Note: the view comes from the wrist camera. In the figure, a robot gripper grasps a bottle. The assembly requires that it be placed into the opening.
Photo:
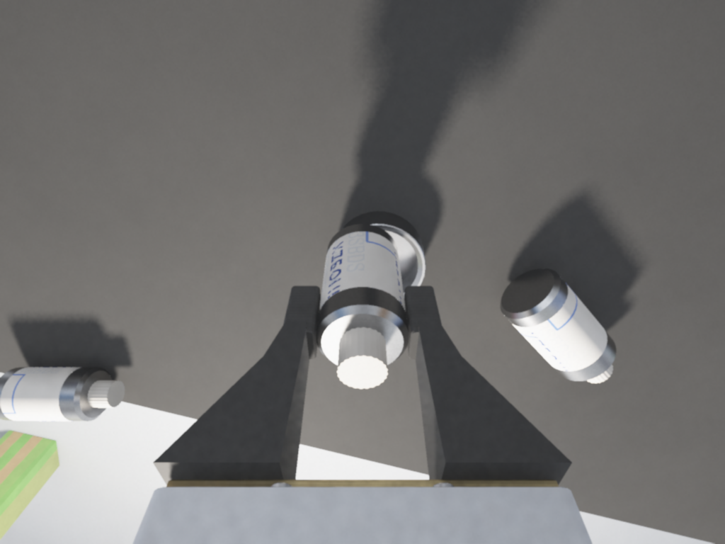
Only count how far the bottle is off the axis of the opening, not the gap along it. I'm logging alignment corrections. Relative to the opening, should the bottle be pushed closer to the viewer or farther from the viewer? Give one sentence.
It should be pushed farther from the viewer.
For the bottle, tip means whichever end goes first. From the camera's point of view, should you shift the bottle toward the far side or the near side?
The far side
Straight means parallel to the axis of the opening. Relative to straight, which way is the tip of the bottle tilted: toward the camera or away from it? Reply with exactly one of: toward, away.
toward
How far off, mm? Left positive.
7.7 mm
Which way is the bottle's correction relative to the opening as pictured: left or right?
Right
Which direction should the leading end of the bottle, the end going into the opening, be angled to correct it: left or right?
right
